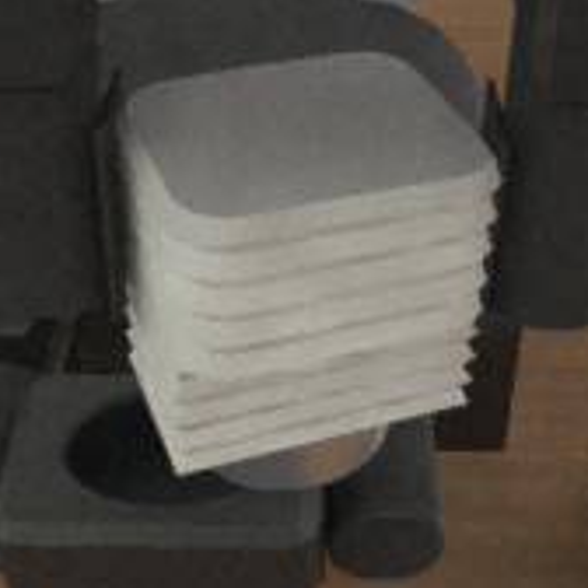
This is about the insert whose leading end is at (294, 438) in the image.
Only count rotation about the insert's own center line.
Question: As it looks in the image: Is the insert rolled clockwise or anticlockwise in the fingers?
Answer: anticlockwise
